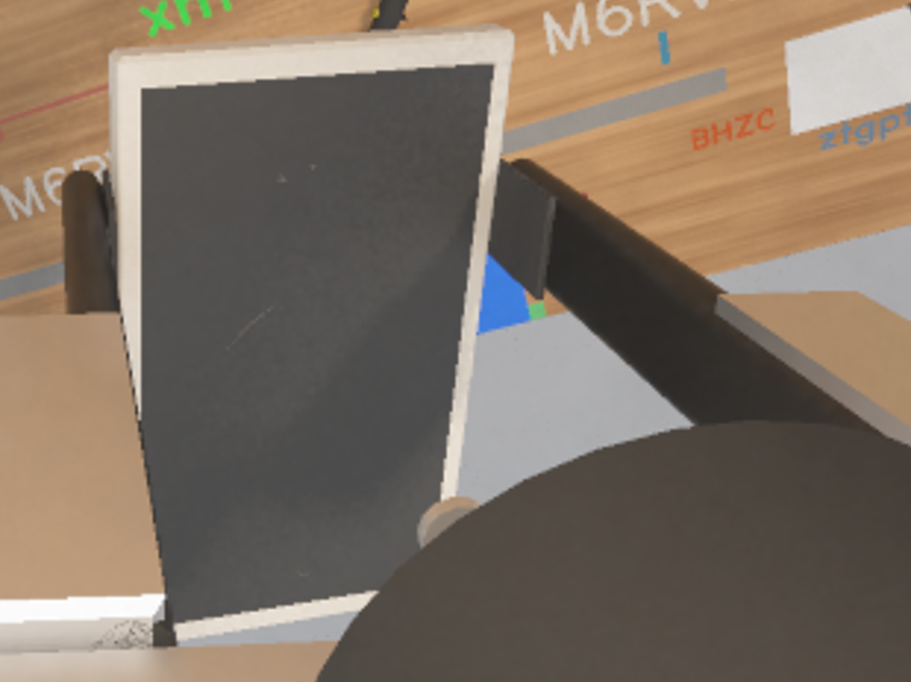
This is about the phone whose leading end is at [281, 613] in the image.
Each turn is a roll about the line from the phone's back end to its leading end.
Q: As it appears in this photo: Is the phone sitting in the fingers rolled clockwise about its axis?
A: No

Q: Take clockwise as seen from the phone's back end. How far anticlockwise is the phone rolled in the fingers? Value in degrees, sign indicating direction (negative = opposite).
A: 9

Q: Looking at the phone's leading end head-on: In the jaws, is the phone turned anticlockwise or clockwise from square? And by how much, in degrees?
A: Clockwise, 9°

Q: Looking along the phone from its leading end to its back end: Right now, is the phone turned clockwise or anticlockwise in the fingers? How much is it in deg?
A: Clockwise, 9°
